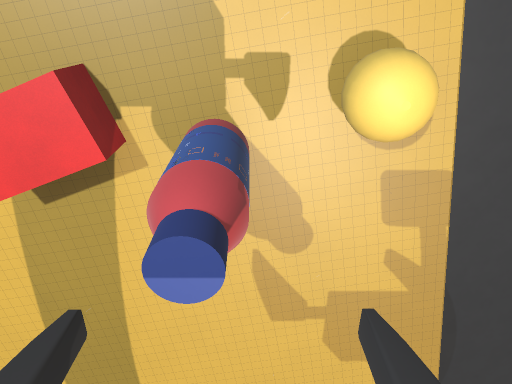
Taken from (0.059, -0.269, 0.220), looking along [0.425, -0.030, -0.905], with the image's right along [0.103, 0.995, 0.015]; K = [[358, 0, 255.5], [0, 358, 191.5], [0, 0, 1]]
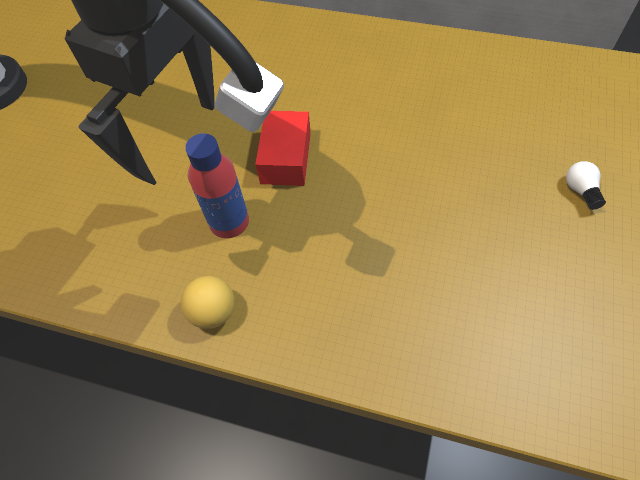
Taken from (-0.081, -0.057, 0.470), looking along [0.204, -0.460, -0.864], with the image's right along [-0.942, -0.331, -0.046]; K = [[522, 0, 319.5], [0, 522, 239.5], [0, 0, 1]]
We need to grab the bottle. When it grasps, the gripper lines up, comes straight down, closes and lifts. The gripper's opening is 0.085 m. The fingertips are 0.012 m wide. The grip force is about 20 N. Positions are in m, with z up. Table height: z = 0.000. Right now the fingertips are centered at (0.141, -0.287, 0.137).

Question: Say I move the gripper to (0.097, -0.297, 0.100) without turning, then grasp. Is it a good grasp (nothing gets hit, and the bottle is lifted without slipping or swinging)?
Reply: No

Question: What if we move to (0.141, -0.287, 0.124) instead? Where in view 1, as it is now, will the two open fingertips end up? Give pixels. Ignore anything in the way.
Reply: (100, 292) and (349, 291)
